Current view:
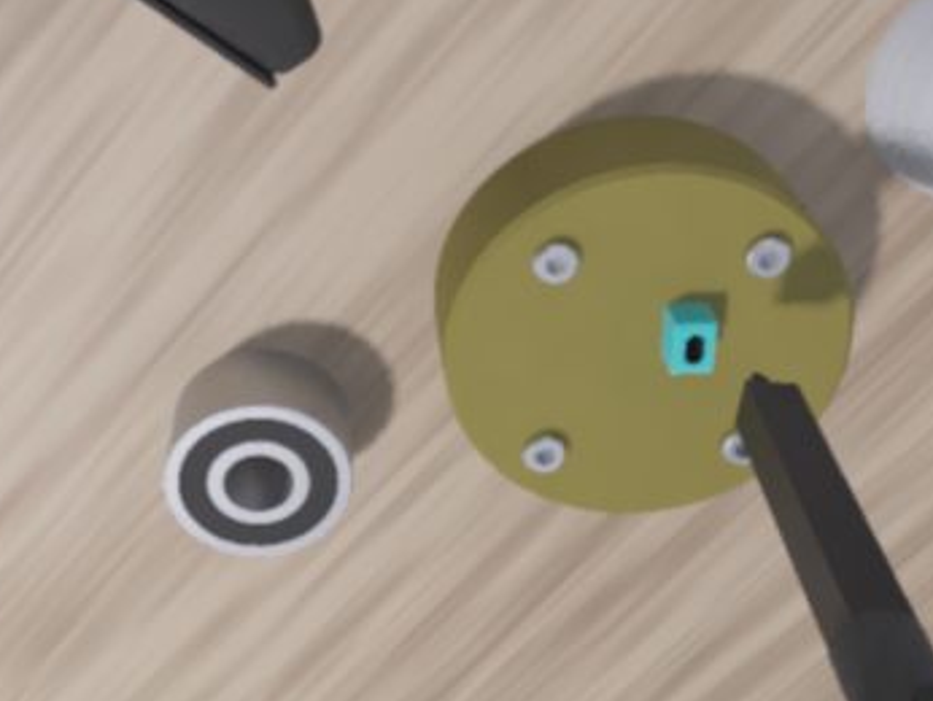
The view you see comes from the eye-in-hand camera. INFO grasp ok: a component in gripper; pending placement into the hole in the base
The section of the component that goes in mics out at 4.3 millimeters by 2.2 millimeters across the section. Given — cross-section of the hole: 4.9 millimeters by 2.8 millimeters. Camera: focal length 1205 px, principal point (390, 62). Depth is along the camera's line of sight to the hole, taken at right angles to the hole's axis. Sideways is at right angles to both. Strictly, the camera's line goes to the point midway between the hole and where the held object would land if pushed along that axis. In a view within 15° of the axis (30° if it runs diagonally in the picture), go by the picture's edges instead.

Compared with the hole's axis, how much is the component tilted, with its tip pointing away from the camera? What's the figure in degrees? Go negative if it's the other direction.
1
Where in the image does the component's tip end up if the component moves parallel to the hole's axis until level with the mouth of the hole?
(738, 349)
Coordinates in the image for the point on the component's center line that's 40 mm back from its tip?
(868, 626)
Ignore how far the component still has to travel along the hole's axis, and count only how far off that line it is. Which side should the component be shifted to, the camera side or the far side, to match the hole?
The camera side, 3 mm.
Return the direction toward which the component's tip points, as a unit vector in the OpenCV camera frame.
[0.00, -0.37, 0.93]
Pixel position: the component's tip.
(754, 378)
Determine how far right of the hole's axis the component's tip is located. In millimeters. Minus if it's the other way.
5
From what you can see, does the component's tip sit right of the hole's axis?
Yes
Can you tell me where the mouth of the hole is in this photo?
(694, 350)
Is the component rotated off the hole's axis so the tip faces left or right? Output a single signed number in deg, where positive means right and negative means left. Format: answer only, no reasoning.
3
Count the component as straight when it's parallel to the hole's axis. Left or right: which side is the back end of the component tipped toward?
Left
